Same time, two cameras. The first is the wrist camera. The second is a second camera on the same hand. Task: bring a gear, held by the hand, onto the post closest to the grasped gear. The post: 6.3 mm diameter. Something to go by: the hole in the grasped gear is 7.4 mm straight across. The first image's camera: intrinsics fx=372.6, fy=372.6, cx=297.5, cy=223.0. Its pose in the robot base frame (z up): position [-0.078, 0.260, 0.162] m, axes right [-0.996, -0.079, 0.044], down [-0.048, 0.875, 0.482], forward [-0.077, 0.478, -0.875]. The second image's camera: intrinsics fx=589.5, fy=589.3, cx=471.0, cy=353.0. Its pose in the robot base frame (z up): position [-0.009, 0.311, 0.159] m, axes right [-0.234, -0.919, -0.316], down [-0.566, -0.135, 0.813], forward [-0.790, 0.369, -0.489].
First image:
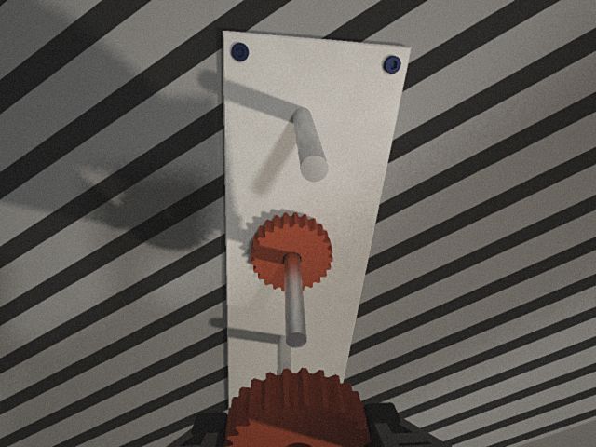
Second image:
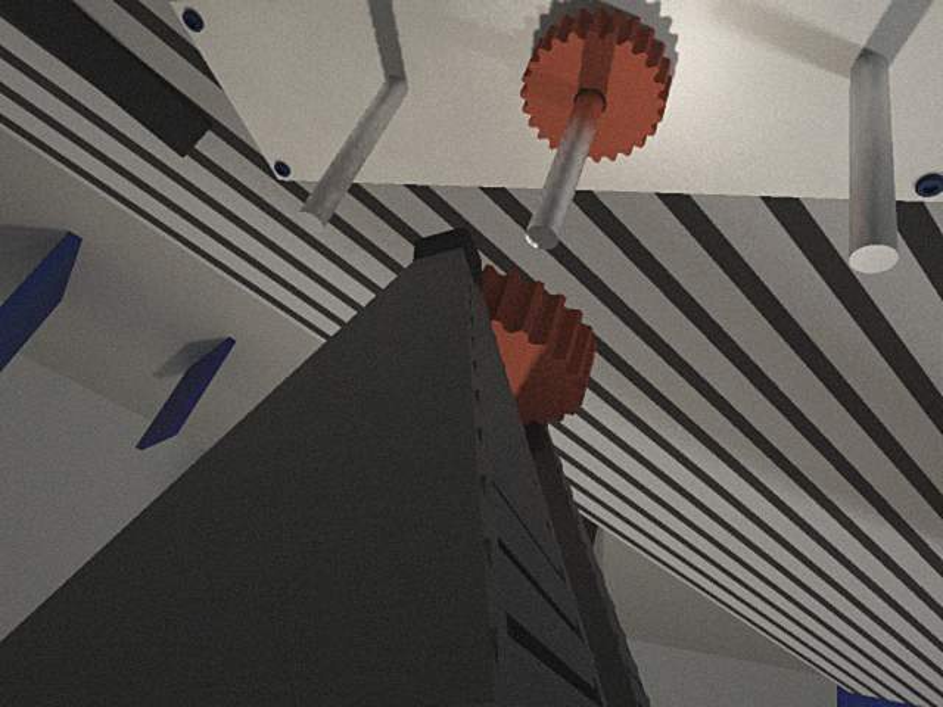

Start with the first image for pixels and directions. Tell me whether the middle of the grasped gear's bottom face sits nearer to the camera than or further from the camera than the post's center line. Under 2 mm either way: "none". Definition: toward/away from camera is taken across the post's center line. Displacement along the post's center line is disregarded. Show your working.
The first image: leading end at (296, 413), post at (296, 340)
The second image: leading end at (500, 329), post at (541, 237)
Let g be the gap along the axis, d the offset away from the first image's camera, and s the offset to the right in the first image
s ≈ -1.0 mm
In the first image it looks 16.9 mm out along the axis: 0.72 g + 0.69 d = 16.9
In the second image it looks -1.3 mm across the axis (right is positive): -0.88 d + 0.47 s = -1.3
Solving: g = 22.6 mm, d = 0.9 mm
Answer: none
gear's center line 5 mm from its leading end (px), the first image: (297, 434)
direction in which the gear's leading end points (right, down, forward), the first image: [-0.04, -0.48, 0.88]
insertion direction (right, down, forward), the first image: [-0.04, -0.48, 0.88]
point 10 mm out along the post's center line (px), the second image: (527, 277)
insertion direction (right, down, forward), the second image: [0.32, -0.81, 0.49]
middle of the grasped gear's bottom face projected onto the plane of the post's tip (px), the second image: (535, 234)
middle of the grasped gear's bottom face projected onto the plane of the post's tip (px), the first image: (293, 342)

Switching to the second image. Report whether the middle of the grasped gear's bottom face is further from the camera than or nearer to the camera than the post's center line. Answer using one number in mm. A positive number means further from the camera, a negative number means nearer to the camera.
-0.4

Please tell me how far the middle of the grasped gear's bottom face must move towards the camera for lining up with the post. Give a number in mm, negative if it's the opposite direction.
-0.4
